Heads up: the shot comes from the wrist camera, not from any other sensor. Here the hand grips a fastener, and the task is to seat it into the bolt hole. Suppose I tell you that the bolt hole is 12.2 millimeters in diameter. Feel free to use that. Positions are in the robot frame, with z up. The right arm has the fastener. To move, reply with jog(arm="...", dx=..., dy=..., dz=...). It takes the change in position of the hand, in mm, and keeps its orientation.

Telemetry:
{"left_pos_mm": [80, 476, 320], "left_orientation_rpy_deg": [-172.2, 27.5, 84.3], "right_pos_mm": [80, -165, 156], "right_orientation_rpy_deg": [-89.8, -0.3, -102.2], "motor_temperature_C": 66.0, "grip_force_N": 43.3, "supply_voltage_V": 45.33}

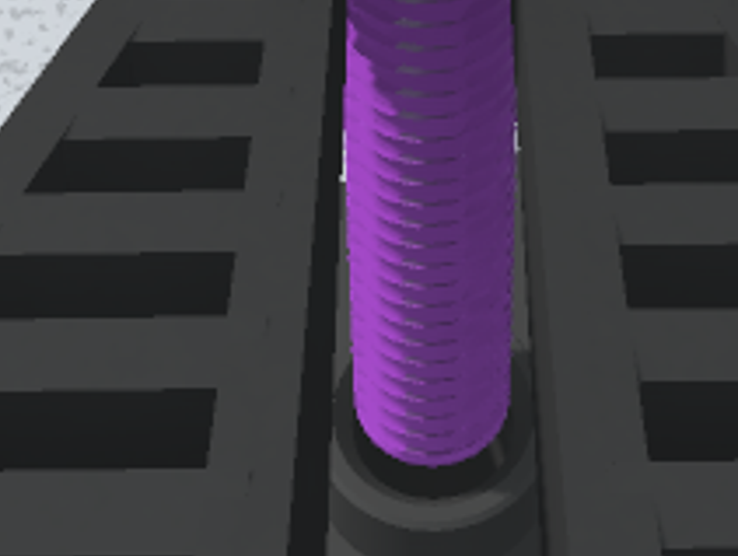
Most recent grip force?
43.3 N
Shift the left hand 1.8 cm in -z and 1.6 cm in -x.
jog(arm="left", dx=-16, dy=0, dz=-18)
